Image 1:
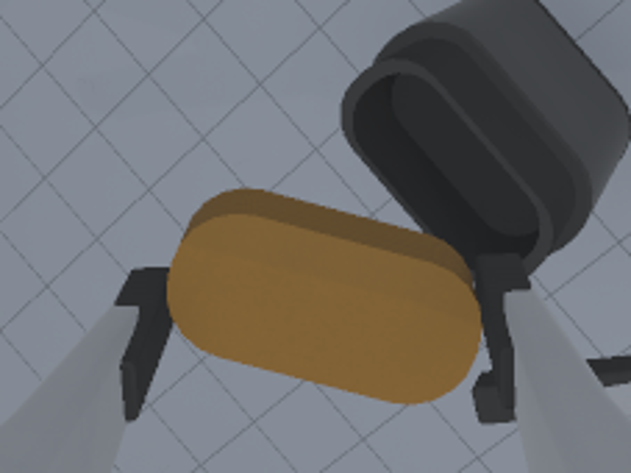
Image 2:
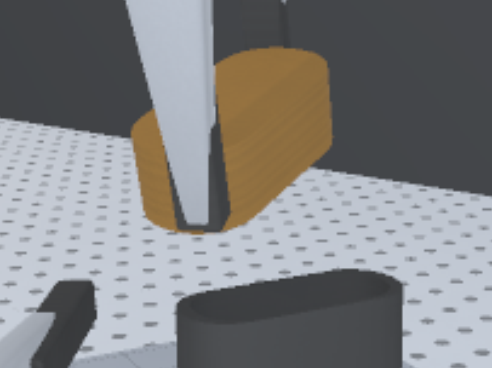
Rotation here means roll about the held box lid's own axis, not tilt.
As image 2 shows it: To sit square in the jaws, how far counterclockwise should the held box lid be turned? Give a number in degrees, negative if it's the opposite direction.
18
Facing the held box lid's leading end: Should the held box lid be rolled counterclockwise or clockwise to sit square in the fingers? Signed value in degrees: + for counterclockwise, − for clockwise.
-18
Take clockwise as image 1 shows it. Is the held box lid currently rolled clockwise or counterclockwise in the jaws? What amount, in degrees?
18° clockwise
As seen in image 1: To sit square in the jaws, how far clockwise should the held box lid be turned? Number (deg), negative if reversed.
-18
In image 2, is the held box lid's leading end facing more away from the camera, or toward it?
Away
